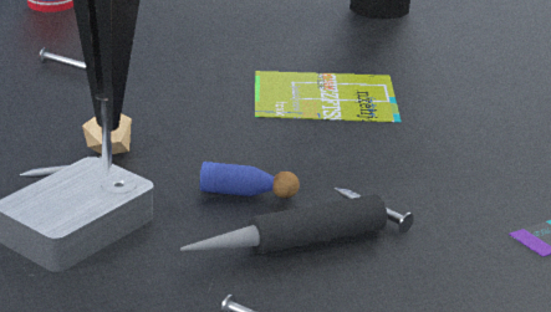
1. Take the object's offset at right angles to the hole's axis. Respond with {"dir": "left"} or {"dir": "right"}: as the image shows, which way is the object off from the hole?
{"dir": "left"}
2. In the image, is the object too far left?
Yes
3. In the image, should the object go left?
No
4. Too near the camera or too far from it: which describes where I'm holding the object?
Too near the camera.
